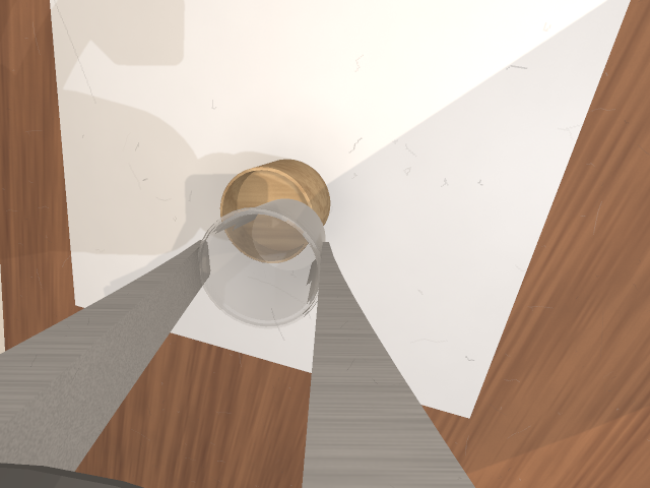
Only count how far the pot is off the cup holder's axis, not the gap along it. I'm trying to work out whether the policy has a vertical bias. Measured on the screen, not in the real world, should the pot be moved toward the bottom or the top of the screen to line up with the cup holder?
Top
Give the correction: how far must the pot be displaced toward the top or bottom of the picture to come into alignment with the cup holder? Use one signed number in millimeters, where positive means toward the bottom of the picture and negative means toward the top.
-4.9 mm
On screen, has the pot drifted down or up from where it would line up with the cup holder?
Down
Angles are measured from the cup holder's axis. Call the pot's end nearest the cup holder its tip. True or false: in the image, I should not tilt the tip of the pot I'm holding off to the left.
True
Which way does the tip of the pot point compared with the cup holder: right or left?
Left
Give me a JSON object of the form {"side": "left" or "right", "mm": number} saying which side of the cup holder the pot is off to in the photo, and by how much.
{"side": "right", "mm": 16.9}
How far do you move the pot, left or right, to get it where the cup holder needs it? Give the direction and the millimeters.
16.9 mm left
